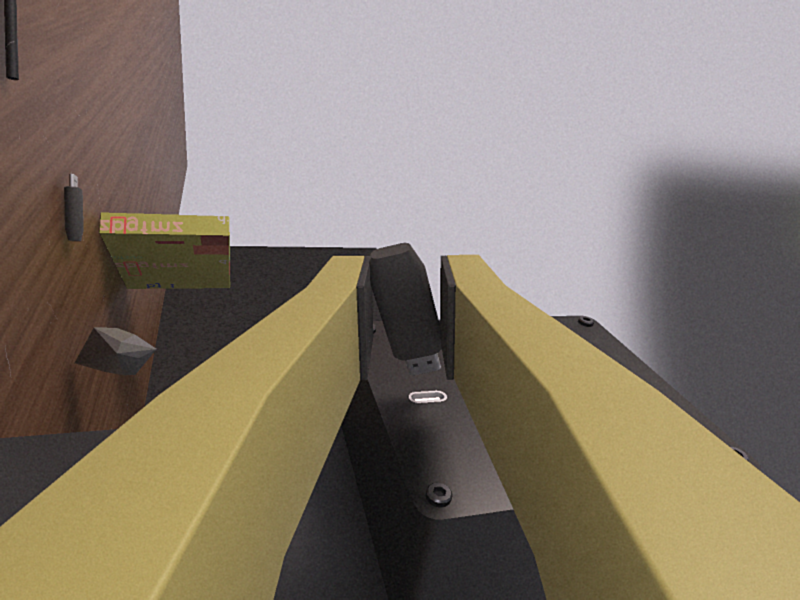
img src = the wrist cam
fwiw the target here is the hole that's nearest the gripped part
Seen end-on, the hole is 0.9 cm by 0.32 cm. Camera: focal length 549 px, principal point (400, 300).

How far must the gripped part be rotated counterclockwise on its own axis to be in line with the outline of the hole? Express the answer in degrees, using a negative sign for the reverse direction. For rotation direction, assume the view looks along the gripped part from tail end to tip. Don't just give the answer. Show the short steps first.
Across its tip, its midline runs from (409, 373) to (440, 367)
Matched to the hole, that would run from (410, 376) to (439, 364)
So it's rolled about 15° clockwise
Answer: +15

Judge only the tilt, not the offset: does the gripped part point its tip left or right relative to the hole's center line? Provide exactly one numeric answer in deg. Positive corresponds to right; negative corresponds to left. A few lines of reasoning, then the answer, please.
Tip at (425, 370)
30 mm back along its center line: (396, 270)
If it were straight, that would be at (444, 262)
The difference has a component of 45.1 px left
At about 4.38 px/mm, that's 45.1 / 4.38 = 10.3 mm
Its tail end leans asin(10.3 / 30) = 20° that way, so its tip points right
Answer: +20

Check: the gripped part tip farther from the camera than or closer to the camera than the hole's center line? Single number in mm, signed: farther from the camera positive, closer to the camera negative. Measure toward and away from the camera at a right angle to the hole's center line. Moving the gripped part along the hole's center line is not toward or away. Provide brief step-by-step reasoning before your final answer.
Tip at (425, 370), hole at (427, 396)
Gap along the axis ≈ 7.4 mm
Pushed straight in, it lands at (420, 394)
Its miss has a component of 1.3 px farther from the camera
Scale that way ≈ 2.29 px/mm
Offset = 1.3 / 2.29 = 0.6 mm
Answer: +0.6

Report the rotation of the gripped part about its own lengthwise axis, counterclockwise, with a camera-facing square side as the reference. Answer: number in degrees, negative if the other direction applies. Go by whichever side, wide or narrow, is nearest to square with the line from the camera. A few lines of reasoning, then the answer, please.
Across its tip, its midline runs from (409, 373) to (440, 367)
Square to the camera, that would run from (409, 375) to (440, 366)
So it's rolled about 7° clockwise
Answer: -7

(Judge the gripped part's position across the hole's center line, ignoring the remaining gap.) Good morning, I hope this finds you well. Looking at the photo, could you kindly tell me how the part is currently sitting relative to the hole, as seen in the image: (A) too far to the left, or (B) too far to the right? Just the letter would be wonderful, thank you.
A

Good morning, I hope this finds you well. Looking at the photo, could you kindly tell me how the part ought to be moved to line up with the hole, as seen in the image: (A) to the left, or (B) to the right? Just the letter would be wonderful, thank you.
B

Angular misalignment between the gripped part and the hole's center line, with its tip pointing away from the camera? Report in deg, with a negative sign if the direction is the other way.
+9
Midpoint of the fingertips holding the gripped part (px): (406, 296)
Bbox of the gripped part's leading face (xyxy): [409, 365, 440, 376]
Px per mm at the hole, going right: 3.9
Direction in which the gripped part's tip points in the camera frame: [0.24, 0.82, 0.52]
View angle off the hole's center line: 54°
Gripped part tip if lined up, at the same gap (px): (432, 373)
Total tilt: 22°
